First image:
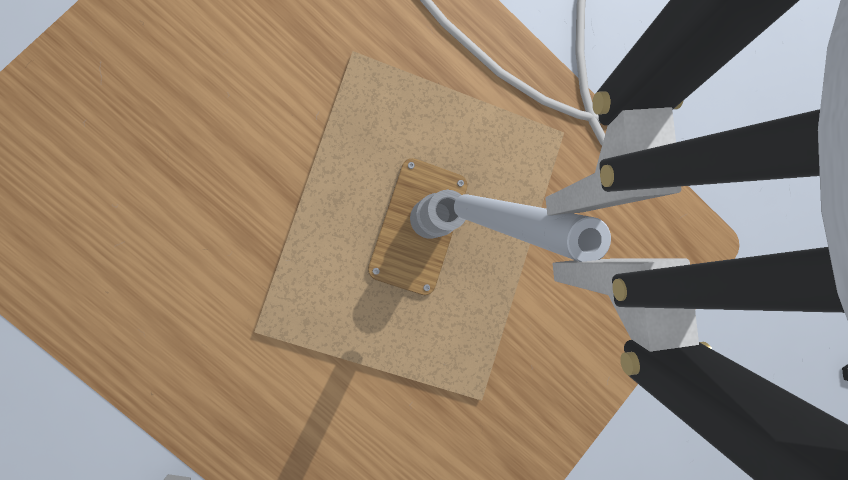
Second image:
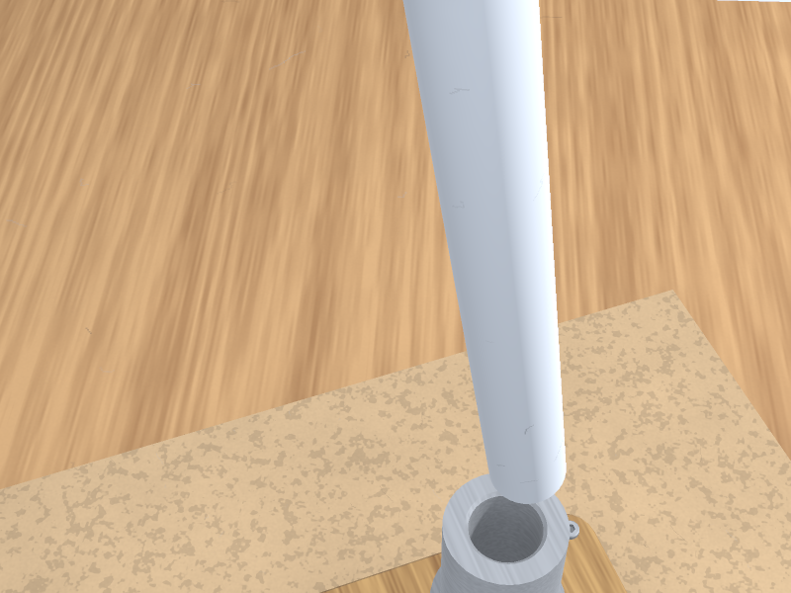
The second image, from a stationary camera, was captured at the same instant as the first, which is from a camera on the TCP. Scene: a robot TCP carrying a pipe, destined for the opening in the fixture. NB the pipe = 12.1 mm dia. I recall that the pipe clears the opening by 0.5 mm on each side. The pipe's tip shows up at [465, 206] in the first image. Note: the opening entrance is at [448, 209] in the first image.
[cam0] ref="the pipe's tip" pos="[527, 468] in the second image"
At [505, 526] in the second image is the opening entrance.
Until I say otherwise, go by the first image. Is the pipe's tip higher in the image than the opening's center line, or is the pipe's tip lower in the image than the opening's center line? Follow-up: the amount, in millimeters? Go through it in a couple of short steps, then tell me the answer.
Tip at [465, 206], opening at [448, 209]
Gap along the axis ≈ 24.1 mm
Pushed straight in, it lands at [454, 211]
Its miss has a component of 1.1 px down in the image
Scale that way ≈ 1.83 px/mm
Offset = 1.1 / 1.83 = 0.6 mm
Answer: Lower, 0.6 mm
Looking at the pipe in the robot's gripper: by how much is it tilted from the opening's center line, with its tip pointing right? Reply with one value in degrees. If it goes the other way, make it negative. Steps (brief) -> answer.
Tip at [465, 206]
50 mm back along its center line: [497, 215]
If it were straight, that would be at [496, 193]
The difference has a component of 1.7 px right
At about 2.4 px/mm, that's 1.7 / 2.4 = 0.7 mm
Its rear end leans asin(0.7 / 50) = 1° that way, so its tip points left
Answer: -1
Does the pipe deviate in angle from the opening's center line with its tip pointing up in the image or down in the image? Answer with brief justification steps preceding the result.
Tip at [465, 206]
50 mm back along its center line: [497, 215]
If it were straight, that would be at [496, 193]
The difference has a component of 21.7 px down in the image
At about 2.48 px/mm, that's 21.7 / 2.48 = 8.8 mm
Its rear end leans asin(8.8 / 50) = 10° that way, so its tip points up in the image
Answer: Up
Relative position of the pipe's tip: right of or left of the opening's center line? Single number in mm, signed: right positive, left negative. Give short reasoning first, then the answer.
Tip at [465, 206], opening at [448, 209]
Gap along the axis ≈ 24.1 mm
Pushed straight in, it lands at [454, 211]
Its miss has a component of 6.8 px right
Scale that way ≈ 1.79 px/mm
Offset = 6.8 / 1.79 = 3.8 mm
Answer: 3.8
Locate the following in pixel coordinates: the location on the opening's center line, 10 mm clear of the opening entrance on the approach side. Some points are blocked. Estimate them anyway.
[452, 208]
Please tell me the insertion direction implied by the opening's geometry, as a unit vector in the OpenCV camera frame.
[-0.15, 0.04, 0.99]
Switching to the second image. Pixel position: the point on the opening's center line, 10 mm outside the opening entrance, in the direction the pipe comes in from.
[509, 496]
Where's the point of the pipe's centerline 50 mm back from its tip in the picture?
[506, 293]
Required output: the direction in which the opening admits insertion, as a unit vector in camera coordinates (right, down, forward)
[0.02, 0.66, 0.75]
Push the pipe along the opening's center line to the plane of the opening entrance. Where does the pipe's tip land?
[517, 543]
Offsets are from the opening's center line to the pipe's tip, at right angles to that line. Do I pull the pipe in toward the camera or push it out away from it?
Push it out away from the camera, 3.0 mm.
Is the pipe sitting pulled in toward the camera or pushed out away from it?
Pulled in toward the camera, 3.0 mm.
